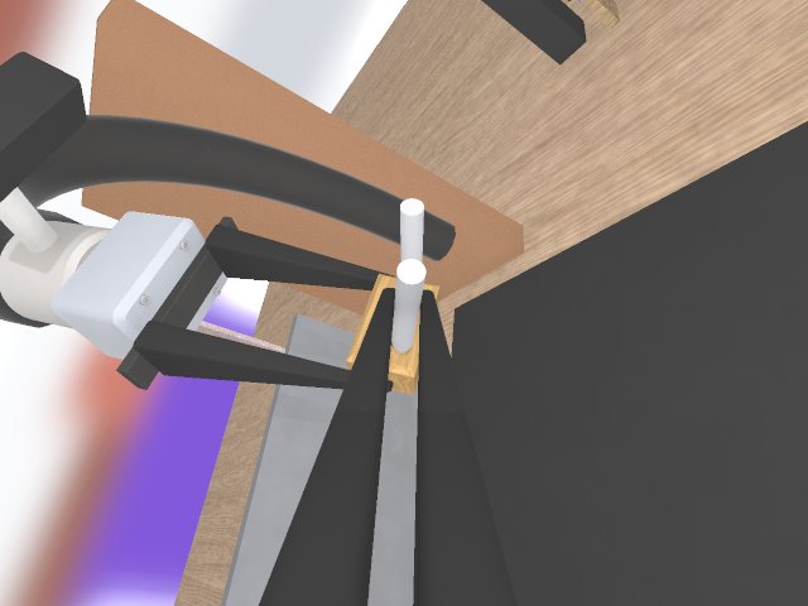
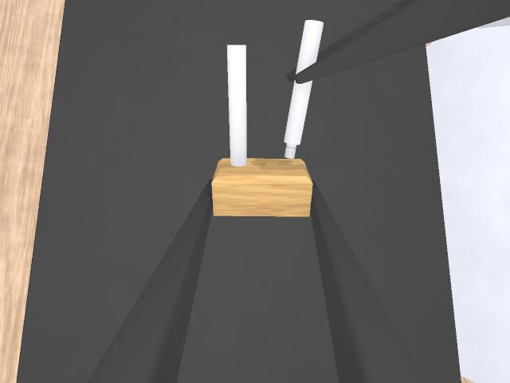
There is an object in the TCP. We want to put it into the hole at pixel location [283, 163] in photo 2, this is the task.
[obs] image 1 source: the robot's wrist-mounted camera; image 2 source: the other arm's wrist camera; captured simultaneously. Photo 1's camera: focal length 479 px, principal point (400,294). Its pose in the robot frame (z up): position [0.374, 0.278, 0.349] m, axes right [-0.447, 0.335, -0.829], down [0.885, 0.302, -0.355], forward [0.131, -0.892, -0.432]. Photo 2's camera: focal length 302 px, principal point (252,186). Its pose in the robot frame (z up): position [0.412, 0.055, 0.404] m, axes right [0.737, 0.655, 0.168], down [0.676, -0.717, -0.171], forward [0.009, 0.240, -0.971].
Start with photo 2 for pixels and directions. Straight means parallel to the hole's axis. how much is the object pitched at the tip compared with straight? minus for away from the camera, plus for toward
+6.2°
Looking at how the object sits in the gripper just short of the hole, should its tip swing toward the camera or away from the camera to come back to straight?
Its tip should swing 6.2° away from the camera.
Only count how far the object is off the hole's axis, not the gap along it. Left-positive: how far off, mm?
-3.0 mm
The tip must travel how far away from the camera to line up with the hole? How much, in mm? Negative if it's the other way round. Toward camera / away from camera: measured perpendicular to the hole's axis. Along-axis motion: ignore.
-3.0
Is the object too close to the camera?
No.
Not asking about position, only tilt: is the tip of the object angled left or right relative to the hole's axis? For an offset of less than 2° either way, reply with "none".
Left
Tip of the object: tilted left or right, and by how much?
Left by 7.1°
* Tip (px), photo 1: (401,347)
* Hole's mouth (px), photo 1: (397,342)
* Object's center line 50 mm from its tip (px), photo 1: (409,290)
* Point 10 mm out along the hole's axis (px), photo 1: (397,329)
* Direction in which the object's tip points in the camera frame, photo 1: [-0.04, 0.45, 0.89]
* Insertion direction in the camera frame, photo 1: [0.01, 0.58, 0.81]
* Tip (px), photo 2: (289,157)
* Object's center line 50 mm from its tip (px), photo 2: (308,51)
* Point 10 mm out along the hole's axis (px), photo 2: (284,144)
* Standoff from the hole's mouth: 2.6 mm
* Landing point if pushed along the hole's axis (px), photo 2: (289,162)
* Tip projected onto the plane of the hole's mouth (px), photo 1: (401,350)
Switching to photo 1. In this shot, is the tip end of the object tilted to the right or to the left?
It's tilted to the left.
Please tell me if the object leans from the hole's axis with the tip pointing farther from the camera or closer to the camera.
Farther
